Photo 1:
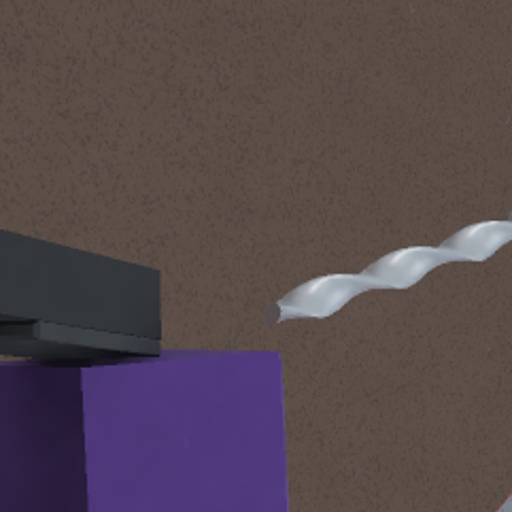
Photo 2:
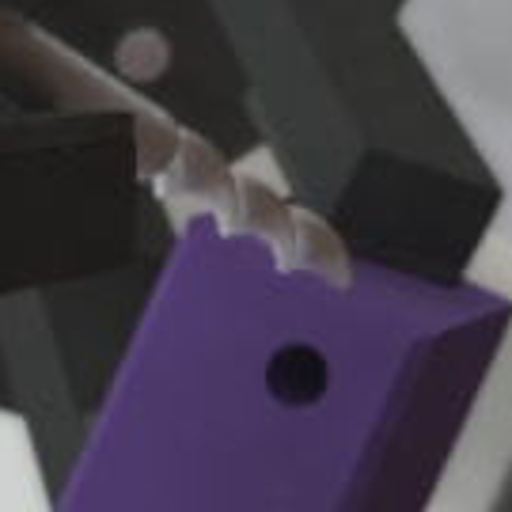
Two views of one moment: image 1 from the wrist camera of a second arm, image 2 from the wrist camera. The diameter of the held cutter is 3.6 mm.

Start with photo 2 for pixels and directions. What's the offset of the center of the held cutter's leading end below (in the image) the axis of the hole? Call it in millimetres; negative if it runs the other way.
-5.5

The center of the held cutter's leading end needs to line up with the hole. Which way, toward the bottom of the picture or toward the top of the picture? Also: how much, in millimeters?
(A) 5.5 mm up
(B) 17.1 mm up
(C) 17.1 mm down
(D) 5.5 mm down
D

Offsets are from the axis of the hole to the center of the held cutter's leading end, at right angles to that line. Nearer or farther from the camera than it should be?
nearer

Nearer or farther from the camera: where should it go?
farther

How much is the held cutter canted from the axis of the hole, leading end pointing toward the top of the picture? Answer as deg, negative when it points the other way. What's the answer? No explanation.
-16

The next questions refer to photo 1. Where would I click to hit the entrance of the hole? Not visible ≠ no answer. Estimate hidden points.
[216, 414]

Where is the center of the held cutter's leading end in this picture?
[272, 314]

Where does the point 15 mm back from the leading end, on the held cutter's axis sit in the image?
[410, 265]

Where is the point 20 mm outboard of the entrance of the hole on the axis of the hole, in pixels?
[396, 394]

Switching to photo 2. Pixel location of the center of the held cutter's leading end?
[330, 264]

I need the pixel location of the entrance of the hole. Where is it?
[297, 375]

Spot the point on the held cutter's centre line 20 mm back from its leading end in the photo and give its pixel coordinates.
[201, 181]

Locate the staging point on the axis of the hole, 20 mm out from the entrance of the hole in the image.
[171, 419]

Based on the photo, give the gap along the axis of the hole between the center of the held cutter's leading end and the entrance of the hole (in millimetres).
7.1 mm

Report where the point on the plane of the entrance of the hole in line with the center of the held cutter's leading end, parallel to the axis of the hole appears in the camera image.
[369, 254]

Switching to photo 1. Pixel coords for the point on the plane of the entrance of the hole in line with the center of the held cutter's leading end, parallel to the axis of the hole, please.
[205, 318]

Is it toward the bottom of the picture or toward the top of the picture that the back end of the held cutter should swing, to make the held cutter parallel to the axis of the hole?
Down

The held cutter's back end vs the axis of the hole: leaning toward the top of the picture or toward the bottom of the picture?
Up
